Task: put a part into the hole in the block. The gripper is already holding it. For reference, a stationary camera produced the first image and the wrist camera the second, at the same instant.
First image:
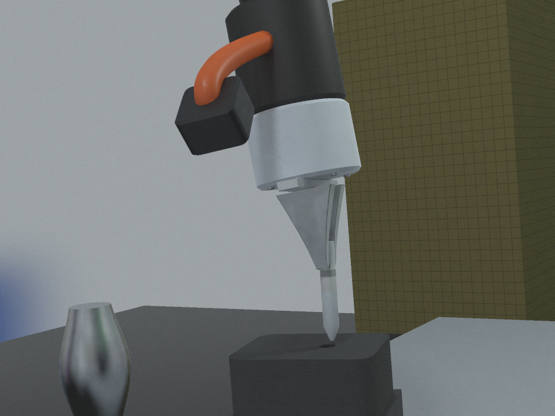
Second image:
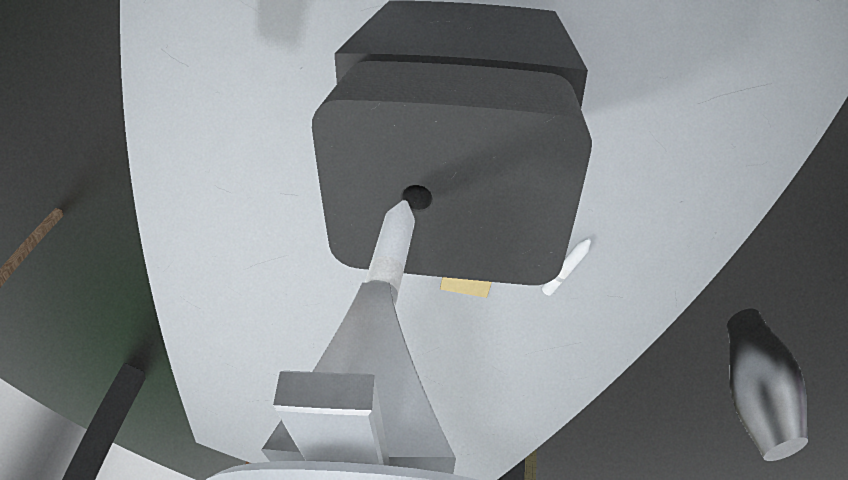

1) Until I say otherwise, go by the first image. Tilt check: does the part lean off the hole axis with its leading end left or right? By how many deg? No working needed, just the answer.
Left, 1°
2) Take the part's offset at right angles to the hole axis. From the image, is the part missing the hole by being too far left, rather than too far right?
No
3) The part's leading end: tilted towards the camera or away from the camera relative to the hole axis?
Towards
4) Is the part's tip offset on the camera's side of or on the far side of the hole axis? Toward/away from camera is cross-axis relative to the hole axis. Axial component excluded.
Camera's side
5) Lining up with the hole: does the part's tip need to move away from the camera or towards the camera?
Away
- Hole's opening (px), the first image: (326, 345)
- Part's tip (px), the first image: (332, 340)
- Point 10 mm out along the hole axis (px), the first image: (325, 330)
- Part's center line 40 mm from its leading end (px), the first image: (328, 278)
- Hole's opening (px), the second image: (417, 198)
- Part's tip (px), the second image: (404, 203)
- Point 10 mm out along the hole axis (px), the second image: (412, 215)
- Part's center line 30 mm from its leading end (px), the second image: (387, 264)
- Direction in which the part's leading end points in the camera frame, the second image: [0.14, -0.67, 0.73]
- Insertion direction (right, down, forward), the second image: [0.13, -0.64, 0.76]
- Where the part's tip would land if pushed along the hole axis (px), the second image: (406, 197)
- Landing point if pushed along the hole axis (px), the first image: (332, 345)
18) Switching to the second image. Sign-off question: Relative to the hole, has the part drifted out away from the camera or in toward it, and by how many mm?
Out away from the camera, 0.9 mm
